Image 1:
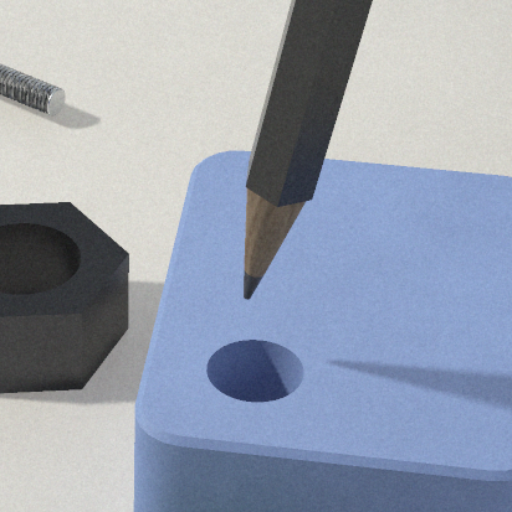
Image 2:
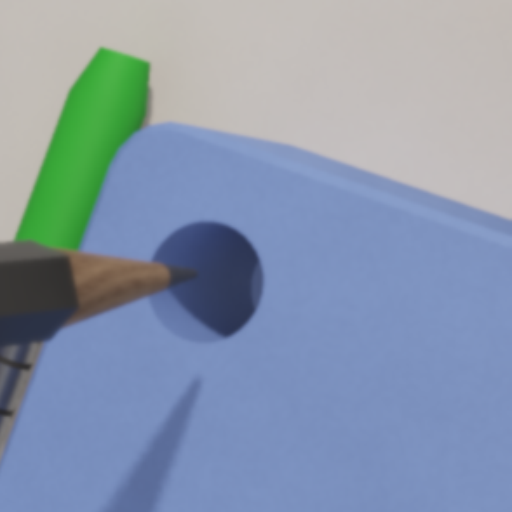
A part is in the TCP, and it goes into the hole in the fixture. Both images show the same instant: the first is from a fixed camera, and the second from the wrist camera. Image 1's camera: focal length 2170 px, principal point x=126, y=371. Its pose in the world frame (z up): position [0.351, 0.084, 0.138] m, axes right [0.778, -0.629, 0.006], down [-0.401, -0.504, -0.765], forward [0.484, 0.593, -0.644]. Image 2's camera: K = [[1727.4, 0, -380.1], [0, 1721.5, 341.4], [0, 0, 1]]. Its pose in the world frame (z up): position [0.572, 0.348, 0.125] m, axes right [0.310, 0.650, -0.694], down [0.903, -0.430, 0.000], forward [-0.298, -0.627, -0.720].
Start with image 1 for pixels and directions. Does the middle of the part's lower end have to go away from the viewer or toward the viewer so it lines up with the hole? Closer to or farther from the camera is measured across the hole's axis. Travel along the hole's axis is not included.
toward
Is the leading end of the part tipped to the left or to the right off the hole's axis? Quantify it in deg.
left, 9°
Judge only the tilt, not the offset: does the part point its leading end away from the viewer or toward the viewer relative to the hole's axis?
away
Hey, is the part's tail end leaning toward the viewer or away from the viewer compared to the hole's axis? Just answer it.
toward
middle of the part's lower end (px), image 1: x=247, y=296
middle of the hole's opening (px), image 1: x=255, y=370
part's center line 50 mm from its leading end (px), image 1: x=317, y=49
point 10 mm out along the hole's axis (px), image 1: x=258, y=319
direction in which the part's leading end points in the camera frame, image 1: [-0.14, 0.63, 0.77]
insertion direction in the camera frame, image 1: [-0.01, 0.76, 0.64]
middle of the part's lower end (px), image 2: x=193, y=273
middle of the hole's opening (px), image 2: x=203, y=282
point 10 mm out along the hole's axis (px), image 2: x=165, y=279
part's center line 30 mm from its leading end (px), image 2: x=9, y=293
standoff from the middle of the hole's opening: 11 mm
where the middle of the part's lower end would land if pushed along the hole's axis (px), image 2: x=236, y=276
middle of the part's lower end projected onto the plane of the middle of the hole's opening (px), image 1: x=244, y=354
